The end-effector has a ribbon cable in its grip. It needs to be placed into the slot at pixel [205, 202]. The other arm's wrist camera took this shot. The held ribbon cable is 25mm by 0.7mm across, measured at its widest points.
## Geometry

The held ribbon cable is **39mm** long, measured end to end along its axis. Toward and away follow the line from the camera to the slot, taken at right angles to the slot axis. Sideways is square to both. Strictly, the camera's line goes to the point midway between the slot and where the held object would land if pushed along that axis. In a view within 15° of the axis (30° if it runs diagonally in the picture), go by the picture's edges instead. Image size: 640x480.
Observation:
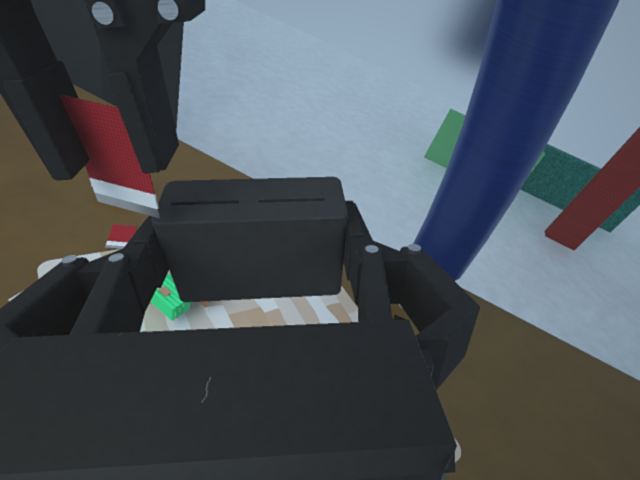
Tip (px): (129, 209)
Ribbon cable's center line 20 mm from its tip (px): (113, 159)
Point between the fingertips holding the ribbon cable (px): (120, 160)
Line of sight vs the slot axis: 55.0 degrees
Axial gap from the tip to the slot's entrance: 6 mm
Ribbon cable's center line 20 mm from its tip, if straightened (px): (108, 159)
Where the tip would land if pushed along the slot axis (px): (134, 222)
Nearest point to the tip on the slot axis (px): (202, 189)
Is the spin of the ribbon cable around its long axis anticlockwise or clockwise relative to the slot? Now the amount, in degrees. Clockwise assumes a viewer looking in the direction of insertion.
20.6 degrees clockwise
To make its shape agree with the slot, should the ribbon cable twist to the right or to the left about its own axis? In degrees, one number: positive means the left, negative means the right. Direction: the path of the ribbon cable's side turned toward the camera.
-20.6
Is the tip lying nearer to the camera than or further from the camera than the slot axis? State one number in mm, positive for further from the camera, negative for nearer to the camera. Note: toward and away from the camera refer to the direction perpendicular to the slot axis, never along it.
-1
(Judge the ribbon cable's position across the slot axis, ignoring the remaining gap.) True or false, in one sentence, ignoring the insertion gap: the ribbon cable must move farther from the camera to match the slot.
True, it must move farther from the camera.
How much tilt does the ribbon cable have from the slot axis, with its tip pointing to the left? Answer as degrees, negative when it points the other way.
4.1
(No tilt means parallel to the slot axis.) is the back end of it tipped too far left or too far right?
right
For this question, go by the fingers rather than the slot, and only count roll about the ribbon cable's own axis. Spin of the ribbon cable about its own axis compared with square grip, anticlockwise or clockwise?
Clockwise
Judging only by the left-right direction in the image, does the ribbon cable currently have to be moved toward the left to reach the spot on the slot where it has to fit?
No
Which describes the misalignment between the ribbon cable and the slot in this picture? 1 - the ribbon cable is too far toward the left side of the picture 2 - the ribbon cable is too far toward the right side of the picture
1
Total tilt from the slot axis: 4.3 degrees
